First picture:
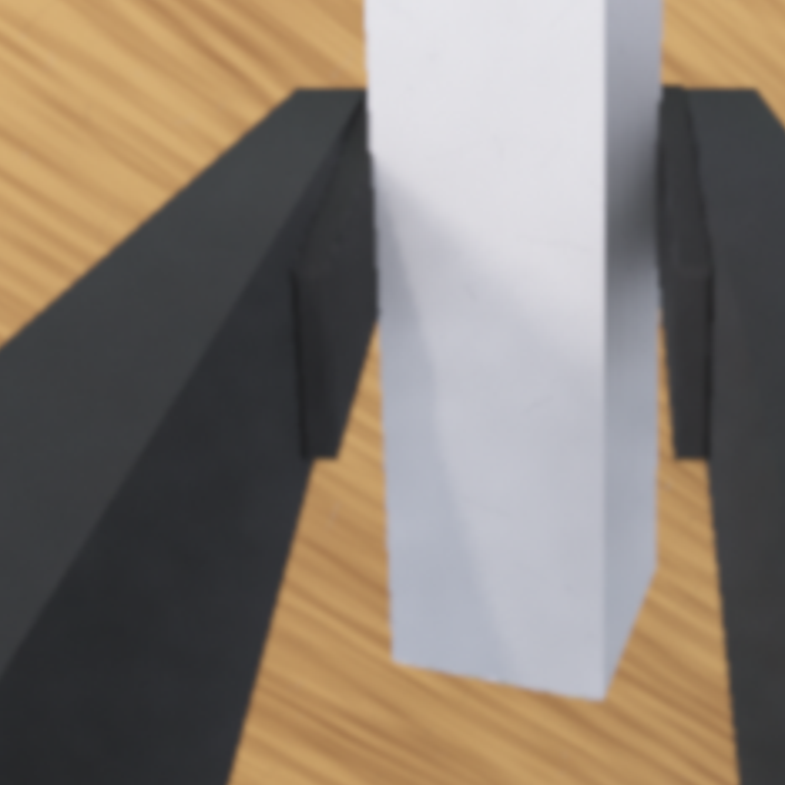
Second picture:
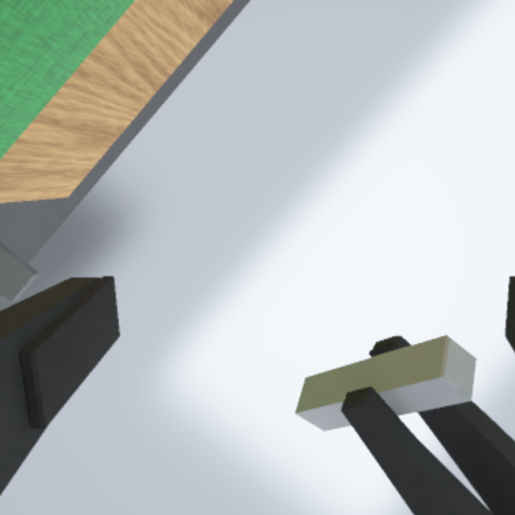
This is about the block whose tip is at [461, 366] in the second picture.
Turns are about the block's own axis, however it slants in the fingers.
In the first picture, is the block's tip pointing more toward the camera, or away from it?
Away
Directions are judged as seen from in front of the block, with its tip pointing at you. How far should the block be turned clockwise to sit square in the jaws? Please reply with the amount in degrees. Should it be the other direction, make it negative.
15
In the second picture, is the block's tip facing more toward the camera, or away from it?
Toward
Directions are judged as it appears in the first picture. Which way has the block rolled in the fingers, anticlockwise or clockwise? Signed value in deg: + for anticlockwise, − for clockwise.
-15
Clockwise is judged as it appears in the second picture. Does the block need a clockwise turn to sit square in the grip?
Yes
